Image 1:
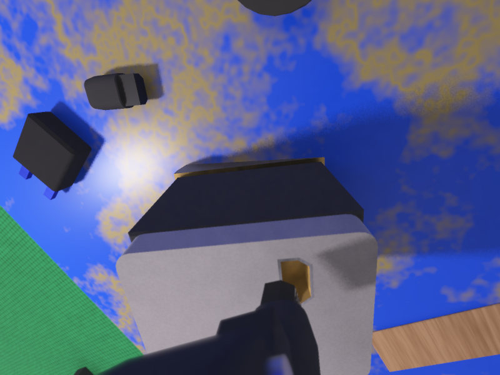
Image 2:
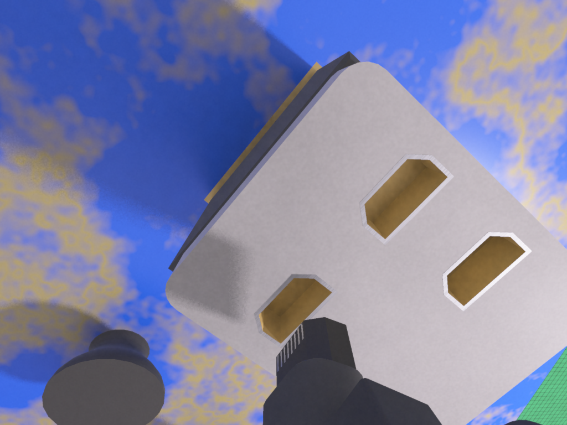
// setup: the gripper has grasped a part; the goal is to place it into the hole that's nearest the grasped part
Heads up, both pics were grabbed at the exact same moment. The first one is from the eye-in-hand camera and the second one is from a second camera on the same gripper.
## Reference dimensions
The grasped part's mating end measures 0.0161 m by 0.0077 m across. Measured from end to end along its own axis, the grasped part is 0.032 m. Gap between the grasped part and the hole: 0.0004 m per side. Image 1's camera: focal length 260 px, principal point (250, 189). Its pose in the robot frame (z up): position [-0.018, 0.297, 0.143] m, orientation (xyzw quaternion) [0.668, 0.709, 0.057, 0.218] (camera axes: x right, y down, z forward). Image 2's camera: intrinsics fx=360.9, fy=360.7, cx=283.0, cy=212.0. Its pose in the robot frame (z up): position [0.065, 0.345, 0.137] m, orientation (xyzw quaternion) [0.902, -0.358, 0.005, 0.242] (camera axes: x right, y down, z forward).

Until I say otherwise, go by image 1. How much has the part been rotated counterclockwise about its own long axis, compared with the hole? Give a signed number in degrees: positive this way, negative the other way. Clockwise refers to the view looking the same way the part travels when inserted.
13
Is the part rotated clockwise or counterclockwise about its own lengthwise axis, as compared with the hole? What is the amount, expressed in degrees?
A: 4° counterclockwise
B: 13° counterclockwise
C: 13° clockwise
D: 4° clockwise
B
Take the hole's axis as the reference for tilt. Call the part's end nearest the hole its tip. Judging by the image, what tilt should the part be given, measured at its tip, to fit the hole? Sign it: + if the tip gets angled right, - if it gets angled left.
-7°
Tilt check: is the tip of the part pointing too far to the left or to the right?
right
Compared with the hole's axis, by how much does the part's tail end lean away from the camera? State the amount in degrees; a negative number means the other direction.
-9
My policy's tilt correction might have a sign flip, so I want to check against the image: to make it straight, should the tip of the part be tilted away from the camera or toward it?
The tip should be tilted toward the camera.
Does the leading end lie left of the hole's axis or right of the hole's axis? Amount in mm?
left, 3.8 mm
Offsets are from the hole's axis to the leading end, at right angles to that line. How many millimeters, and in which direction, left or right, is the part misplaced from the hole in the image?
3.8 mm, left
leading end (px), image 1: (287, 305)
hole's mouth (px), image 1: (296, 283)
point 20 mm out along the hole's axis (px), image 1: (308, 341)
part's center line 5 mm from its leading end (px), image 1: (286, 317)
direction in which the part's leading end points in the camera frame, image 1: [0.18, -0.23, 0.96]
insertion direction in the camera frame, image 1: [0.02, -0.36, 0.93]
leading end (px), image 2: (306, 344)
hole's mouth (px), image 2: (291, 307)
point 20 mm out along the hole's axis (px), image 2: (295, 376)
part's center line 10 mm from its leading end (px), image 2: (311, 391)
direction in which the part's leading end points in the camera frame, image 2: [-0.03, -0.50, 0.87]
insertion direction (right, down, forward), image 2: [-0.02, -0.31, 0.95]
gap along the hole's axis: 8.7 mm
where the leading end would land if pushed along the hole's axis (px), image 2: (303, 318)
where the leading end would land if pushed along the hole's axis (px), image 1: (284, 283)
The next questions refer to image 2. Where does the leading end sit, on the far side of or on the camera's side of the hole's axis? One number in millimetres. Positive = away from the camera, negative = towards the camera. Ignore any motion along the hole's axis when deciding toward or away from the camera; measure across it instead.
2.8
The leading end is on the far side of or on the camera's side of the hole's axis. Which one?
far side
